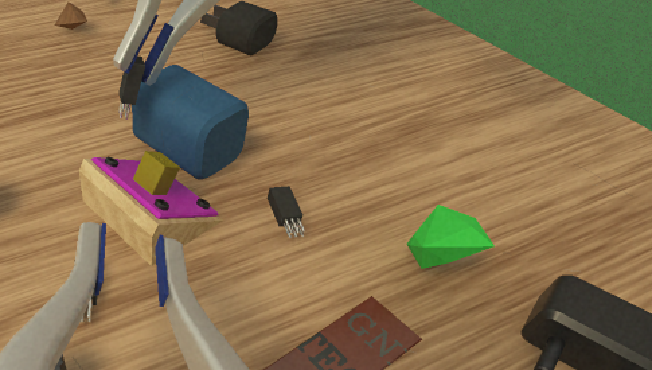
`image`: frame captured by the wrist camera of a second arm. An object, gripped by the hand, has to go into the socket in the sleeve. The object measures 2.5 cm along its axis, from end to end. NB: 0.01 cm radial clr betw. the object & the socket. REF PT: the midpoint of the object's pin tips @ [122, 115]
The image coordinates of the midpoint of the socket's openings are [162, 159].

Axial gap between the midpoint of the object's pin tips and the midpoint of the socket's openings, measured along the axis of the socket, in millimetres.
2.2 mm
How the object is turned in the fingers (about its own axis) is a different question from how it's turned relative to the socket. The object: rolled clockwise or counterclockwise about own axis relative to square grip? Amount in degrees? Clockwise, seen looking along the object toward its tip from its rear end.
Unclear from this view: probably between 59° clockwise and 15° clockwise. A closer look or another angle would help.
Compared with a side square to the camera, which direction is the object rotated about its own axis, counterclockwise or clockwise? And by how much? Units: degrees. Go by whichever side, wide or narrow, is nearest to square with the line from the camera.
Can't tell exactly from this view: probably between 1° clockwise and 43° counterclockwise. A closer look or another angle would help.
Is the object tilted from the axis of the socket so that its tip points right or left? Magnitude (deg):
right, 7°
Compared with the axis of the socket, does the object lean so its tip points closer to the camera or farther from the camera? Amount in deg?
farther, 14°
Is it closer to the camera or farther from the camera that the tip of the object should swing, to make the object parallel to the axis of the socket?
closer
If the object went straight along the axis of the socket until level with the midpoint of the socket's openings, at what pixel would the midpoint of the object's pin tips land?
[120, 120]
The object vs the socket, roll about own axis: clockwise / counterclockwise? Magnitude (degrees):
Hard to tell from this view: somewhere between 58° clockwise and 14° clockwise. A closer look or another angle would help.
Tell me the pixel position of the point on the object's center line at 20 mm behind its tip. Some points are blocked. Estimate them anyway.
[133, 71]
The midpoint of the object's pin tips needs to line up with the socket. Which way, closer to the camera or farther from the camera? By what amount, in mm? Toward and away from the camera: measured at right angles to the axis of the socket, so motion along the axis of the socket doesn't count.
closer, 27.3 mm
